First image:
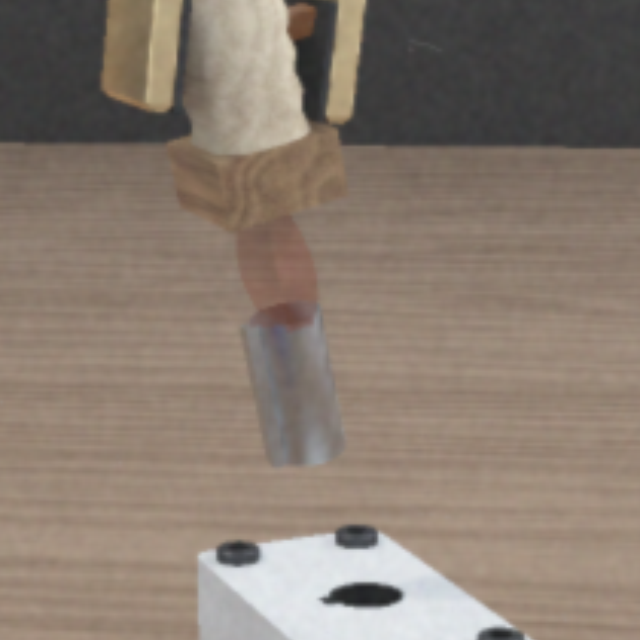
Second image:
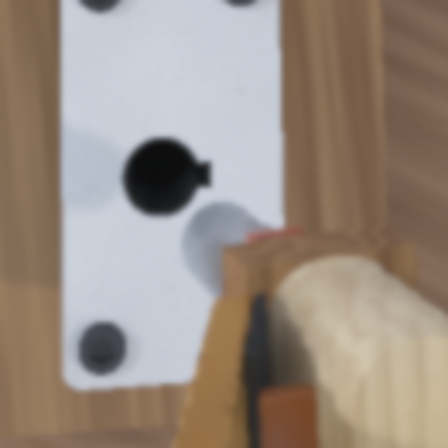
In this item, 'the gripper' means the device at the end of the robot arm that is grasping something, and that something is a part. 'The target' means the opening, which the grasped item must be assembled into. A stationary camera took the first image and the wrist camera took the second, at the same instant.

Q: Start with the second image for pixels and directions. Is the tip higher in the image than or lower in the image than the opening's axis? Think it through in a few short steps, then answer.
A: Tip at (219, 241), opening at (161, 177)
Gap along the axis ≈ 22.0 mm
Pushed straight in, it lands at (212, 200)
Its miss has a component of 24.6 px down in the image
Scale that way ≈ 7.32 px/mm
Offset = 24.6 / 7.32 = 3.4 mm
=> Lower

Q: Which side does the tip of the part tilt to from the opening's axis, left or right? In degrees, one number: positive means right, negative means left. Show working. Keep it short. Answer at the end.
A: Tip at (219, 241)
50 mm back along its center line: (345, 365)
If it were straight, that would be at (242, 382)
The difference has a component of 103.7 px right
At about 10.43 px/mm, that's 103.7 / 10.43 = 9.9 mm
Its tail end leans asin(9.9 / 50) = 11° that way, so its tip points left
=> -11
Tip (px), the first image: (312, 452)
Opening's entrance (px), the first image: (366, 595)
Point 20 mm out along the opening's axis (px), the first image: (367, 466)
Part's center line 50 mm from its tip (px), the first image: (246, 117)
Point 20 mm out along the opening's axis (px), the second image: (162, 211)
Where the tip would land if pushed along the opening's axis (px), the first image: (312, 594)
